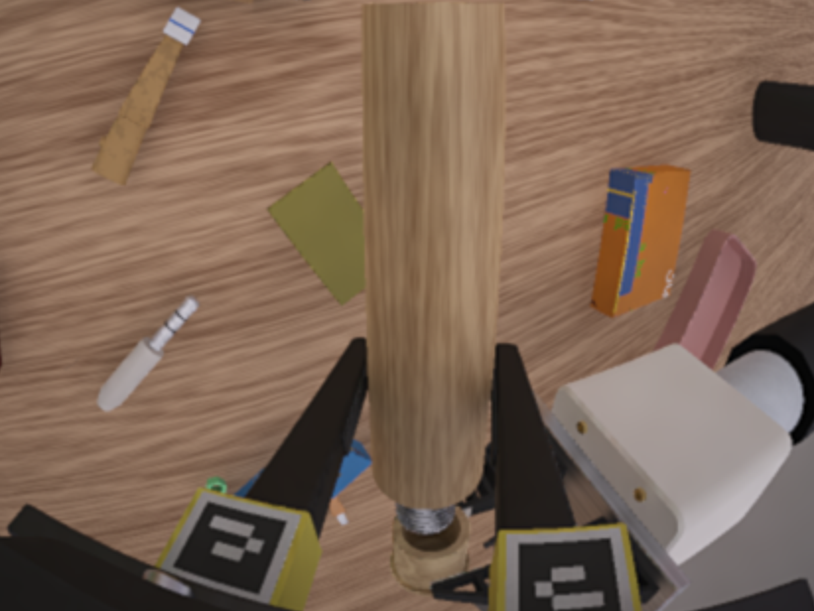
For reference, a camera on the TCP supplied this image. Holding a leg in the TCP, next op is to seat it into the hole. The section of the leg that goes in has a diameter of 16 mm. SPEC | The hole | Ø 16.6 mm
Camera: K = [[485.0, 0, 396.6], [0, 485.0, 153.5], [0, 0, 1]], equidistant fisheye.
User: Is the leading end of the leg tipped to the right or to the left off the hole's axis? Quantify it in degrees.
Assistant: 0.7° left

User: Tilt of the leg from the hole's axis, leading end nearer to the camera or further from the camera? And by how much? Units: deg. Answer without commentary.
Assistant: 1.0° further

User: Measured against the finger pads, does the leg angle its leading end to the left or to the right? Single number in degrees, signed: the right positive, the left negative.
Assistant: -1.4

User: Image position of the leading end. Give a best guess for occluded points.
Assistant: (425, 510)

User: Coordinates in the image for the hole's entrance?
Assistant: (431, 527)

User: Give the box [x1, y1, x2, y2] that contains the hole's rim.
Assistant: [401, 504, 461, 552]

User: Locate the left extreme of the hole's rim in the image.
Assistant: (401, 527)

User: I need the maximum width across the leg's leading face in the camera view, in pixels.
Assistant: 55

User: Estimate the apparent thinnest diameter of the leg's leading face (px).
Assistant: 43

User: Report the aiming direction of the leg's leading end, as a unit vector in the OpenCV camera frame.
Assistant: [0.02, 0.95, 0.31]

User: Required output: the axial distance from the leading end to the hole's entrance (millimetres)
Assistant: 11.1

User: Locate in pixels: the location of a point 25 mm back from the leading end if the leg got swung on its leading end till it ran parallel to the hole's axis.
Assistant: (426, 457)

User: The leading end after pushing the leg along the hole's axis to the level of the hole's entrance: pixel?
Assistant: (425, 529)
